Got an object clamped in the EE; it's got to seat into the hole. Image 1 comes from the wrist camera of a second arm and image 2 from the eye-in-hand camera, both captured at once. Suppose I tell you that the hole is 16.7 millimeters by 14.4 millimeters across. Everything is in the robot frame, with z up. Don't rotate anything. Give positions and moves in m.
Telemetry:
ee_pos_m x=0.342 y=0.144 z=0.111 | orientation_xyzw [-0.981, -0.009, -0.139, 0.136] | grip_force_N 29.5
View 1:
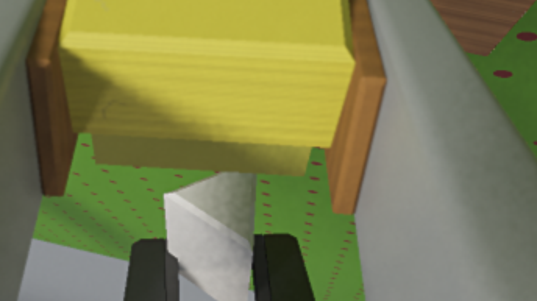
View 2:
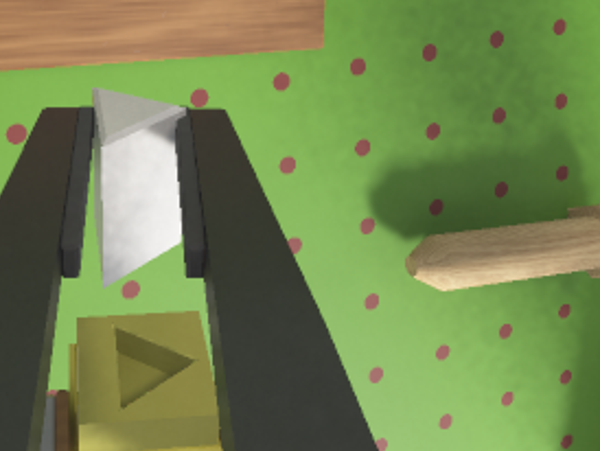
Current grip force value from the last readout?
29.5 N
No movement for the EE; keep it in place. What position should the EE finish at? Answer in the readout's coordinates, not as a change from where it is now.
x=0.342 y=0.144 z=0.111
